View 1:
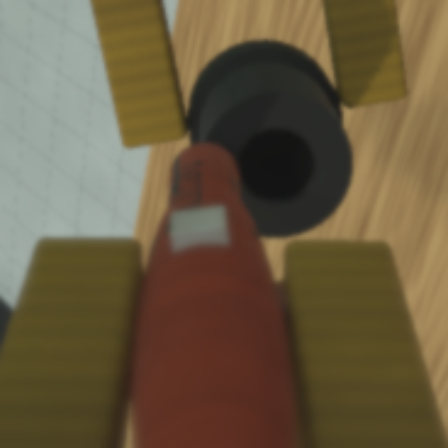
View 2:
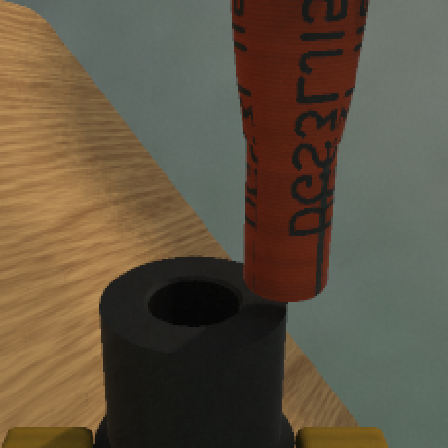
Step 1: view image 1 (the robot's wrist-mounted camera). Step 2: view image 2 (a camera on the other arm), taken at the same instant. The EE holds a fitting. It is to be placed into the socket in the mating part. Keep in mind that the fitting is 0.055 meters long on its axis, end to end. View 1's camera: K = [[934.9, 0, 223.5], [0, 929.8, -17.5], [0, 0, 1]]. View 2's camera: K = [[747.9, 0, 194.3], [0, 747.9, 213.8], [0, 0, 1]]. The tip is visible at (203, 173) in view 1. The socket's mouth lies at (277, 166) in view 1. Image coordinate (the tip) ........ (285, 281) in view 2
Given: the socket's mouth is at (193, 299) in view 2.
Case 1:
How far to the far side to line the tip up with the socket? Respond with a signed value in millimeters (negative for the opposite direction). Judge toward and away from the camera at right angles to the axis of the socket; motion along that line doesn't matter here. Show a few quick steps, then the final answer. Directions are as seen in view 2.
View 2: tip at (285, 281), socket at (193, 299)
View 1: tip at (203, 173), socket at (277, 166)
Let g be the gap along the axis, d the offset away from view 2's camera, and s the offset to the right in view 2
s ≈ 8.3 mm
In view 2 it looks 1.5 mm out along the axis: 0.86 g + 0.51 d - 0.04 s = 1.5
In view 1 it looks -1.3 mm out along the axis: 0.34 g + 0.93 d - 0.14 s = -1.3
Solving: g = 2.8 mm, d = -1.2 mm
=> 1.2
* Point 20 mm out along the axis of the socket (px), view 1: (297, 238)
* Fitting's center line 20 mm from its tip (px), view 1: (206, 250)
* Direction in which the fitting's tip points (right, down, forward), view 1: [-0.04, -0.14, 0.99]
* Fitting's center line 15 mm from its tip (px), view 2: (293, 119)
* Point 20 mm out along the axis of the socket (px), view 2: (191, 88)
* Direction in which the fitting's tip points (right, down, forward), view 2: [0.01, 0.91, 0.41]
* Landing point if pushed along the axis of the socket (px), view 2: (283, 308)
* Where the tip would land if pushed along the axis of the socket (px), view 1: (203, 165)
